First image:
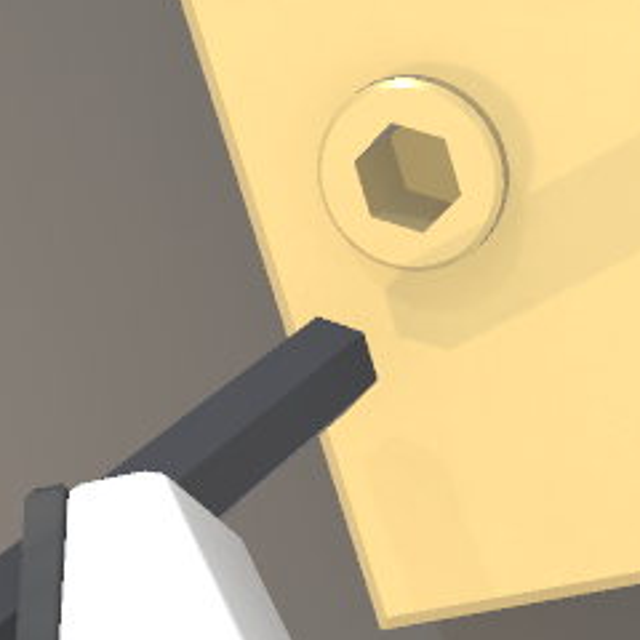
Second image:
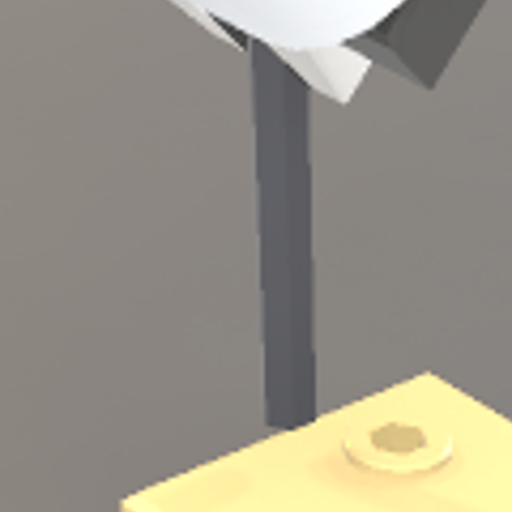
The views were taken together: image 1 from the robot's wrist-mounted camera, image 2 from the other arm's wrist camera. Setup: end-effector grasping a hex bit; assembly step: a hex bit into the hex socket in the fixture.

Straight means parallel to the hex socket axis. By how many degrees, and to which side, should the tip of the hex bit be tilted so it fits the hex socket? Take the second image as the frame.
2° to the left

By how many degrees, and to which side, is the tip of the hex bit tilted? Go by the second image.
2° to the right

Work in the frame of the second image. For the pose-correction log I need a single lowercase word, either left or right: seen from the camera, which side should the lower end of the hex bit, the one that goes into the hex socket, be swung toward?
left

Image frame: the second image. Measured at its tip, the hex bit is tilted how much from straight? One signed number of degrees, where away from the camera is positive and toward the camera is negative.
-2°

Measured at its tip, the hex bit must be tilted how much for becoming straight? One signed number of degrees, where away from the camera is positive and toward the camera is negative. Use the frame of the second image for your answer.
+2°

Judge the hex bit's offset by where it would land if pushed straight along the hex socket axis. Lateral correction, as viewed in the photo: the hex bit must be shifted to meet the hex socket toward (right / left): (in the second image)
Right

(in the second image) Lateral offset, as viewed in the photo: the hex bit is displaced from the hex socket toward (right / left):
Left

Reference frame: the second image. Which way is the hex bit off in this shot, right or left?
It's off to the left.

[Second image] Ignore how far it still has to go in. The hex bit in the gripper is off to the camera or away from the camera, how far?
To the camera, 0.9 mm.

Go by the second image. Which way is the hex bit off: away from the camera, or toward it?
toward
